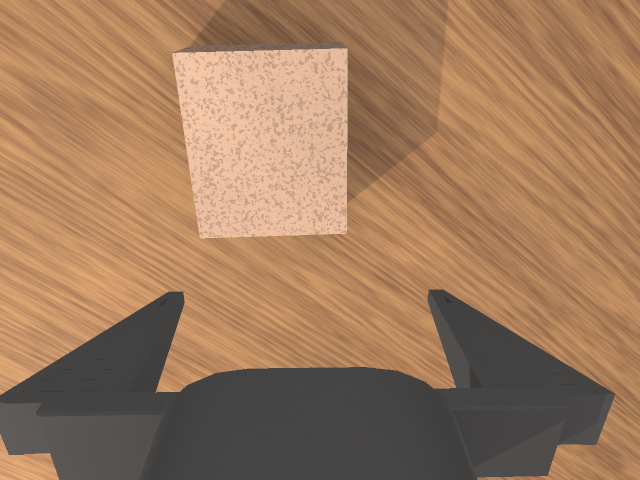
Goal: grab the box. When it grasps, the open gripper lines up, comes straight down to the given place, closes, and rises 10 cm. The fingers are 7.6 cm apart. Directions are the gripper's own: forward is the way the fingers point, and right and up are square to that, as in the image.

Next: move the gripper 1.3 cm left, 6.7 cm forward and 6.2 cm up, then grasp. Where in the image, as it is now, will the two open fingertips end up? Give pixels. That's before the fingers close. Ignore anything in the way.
(170, 59) and (371, 60)

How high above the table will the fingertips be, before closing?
1.3 cm

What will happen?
It's held firmly, and lifts cleanly.

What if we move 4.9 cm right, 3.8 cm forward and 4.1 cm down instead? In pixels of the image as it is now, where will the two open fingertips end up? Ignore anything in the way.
(331, 327) and (510, 325)

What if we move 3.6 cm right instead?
(299, 295) and (540, 294)

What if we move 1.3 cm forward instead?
(192, 275) and (419, 274)

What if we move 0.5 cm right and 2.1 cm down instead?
(207, 349) and (435, 346)
